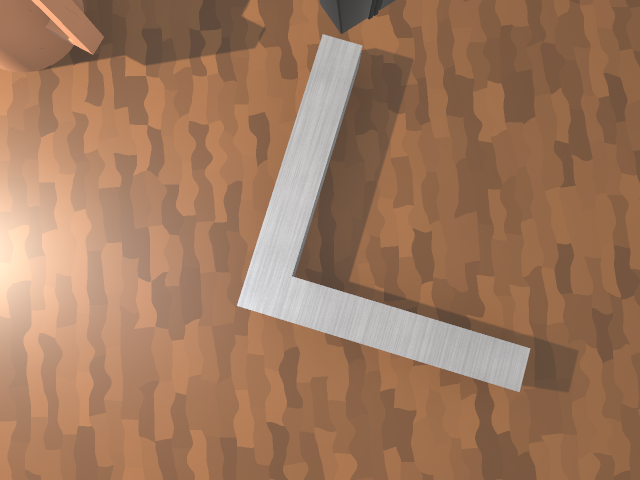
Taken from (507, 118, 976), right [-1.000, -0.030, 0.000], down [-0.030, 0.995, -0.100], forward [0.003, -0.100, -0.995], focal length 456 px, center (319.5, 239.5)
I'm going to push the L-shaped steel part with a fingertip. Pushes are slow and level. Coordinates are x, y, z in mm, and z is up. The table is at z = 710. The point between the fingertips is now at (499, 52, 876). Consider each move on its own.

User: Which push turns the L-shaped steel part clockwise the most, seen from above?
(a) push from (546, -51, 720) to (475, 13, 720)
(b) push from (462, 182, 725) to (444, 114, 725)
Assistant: (a)

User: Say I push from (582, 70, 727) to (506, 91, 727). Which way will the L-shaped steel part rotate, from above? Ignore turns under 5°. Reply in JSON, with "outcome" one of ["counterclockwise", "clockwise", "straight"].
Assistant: {"outcome": "straight"}

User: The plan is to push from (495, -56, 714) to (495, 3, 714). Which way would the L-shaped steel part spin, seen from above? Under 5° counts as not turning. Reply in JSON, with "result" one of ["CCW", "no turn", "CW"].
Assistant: {"result": "no turn"}

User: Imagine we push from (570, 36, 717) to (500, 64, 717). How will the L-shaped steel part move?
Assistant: It slides, and turns clockwise by about 15° (seen from above).

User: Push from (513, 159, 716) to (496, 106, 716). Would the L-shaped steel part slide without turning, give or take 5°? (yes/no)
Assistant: yes

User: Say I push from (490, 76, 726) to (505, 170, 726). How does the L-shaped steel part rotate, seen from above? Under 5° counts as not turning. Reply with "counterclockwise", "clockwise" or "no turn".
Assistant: no turn

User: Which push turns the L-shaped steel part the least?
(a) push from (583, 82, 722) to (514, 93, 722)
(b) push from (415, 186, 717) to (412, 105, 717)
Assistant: (a)
